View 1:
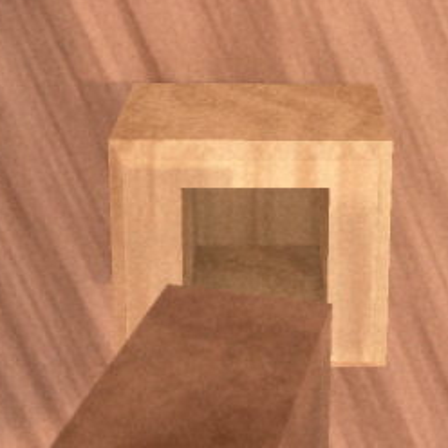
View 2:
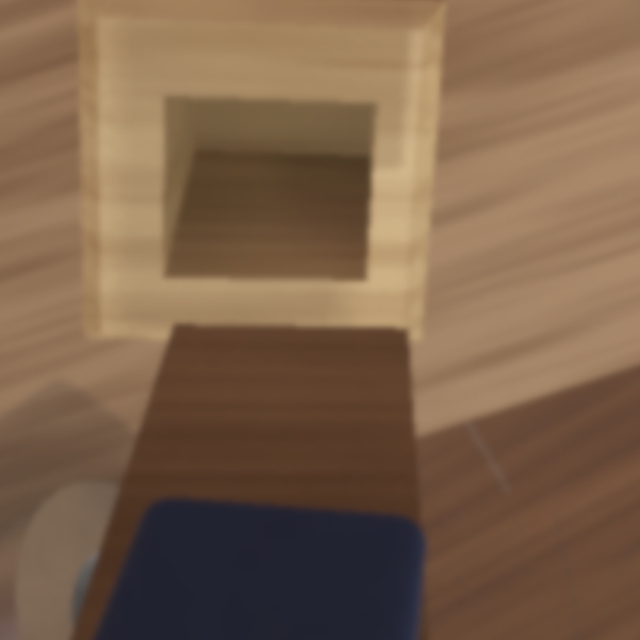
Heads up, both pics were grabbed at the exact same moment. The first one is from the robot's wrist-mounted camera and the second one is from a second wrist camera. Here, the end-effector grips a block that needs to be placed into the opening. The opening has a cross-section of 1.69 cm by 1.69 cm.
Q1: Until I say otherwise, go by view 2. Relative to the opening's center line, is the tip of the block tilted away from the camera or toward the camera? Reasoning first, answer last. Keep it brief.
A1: Tip at [286, 435]
10 mm back along its center line: [276, 517]
If it were straight, that would be at [275, 553]
The difference has a component of 32.1 px toward the camera
At about 13.99 px/mm, that's 32.1 / 13.99 = 2.3 mm
Its back end leans asin(2.3 / 10) = 13° that way, so its tip points away from the camera
So: Away

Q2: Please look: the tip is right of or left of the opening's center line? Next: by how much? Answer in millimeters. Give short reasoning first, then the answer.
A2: Tip at [286, 435], opening at [268, 191]
Gap along the axis ≈ 29.5 mm
Pushed straight in, it lands at [310, 192]
Its miss has a component of 41.4 px right
Scale that way ≈ 12.27 px/mm
Offset = 41.4 / 12.27 = 3.4 mm
So: Right, 3.4 mm

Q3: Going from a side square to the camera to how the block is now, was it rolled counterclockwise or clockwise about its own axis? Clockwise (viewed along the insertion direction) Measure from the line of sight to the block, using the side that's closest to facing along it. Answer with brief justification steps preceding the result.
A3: Across its tip, its midline runs from [168, 434] to [401, 435]
Square to the camera, that would run from [169, 427] to [401, 442]
So it's rolled about 3° counterclockwise
So: Counterclockwise
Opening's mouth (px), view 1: [255, 256]
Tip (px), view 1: [248, 369]
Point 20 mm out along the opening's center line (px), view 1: [251, 347]
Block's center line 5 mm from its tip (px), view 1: [233, 400]
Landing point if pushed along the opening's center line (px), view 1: [255, 229]

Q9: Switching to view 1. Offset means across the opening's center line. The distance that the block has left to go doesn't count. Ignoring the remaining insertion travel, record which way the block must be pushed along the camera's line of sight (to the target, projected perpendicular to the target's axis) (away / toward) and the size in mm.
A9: Away, 3.4 mm

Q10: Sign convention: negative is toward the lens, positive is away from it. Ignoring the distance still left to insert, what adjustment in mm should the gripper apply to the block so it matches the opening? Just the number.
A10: 3.4
